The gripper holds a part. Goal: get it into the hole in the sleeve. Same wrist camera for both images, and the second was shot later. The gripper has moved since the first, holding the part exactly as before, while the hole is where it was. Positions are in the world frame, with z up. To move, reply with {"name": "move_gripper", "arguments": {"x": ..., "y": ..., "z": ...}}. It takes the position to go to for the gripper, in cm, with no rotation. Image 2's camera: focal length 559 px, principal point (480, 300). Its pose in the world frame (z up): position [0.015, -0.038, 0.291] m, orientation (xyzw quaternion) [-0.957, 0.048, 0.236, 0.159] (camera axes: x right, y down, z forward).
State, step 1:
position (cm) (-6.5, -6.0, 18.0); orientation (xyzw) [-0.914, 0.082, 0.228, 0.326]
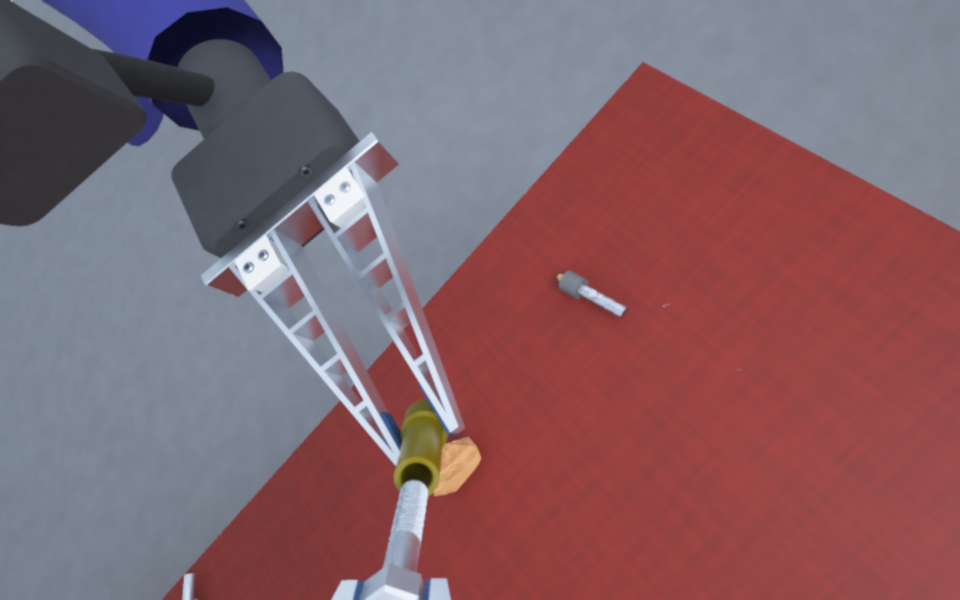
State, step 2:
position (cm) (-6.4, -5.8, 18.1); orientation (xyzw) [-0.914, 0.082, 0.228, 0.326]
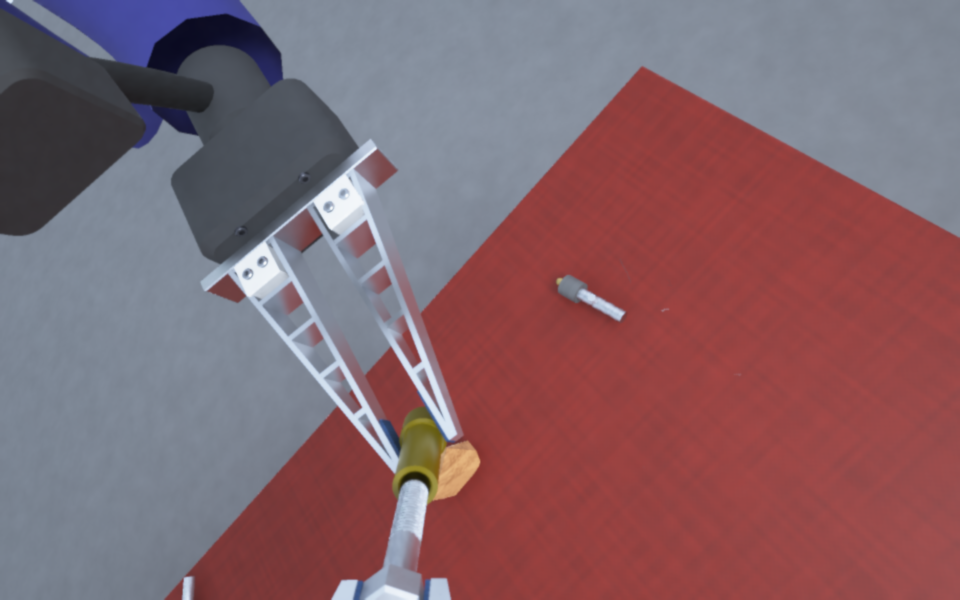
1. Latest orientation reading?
[-0.914, 0.082, 0.228, 0.326]
